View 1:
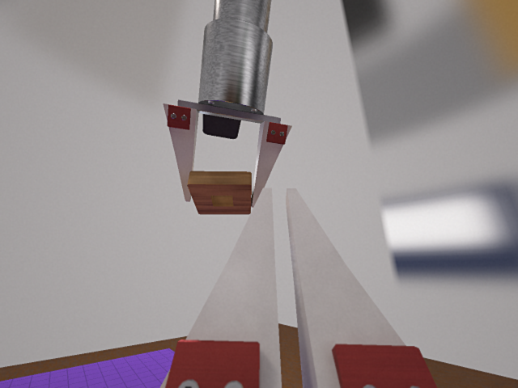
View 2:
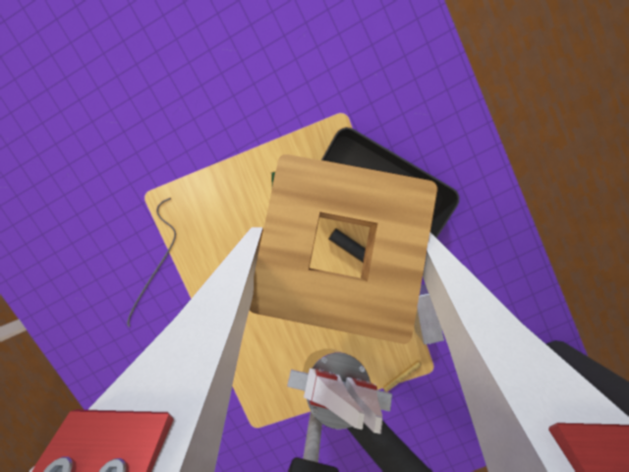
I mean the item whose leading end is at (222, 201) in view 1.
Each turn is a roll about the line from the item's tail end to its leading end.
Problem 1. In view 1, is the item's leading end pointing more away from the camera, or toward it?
toward

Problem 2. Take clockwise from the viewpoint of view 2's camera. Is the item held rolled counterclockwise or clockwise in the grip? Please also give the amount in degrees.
clockwise, 10°
